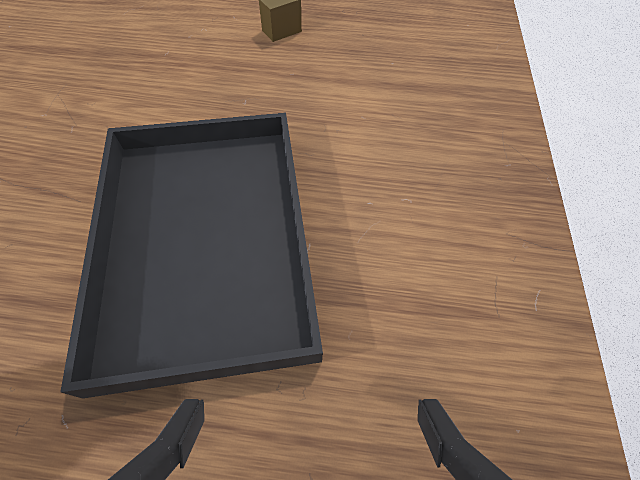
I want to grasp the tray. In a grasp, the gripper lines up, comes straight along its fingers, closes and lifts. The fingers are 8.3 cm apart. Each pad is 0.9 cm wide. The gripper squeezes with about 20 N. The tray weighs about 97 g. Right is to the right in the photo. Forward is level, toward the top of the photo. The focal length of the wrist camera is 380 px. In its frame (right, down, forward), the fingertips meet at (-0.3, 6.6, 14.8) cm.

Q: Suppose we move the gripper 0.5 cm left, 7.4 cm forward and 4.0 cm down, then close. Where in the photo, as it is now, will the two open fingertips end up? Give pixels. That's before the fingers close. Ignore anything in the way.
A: (231, 277) and (375, 278)

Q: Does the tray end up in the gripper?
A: Yes

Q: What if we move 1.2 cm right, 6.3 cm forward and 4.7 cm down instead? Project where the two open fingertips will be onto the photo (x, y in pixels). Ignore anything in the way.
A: (261, 300) and (404, 301)

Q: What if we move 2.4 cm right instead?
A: (266, 410) and (478, 409)
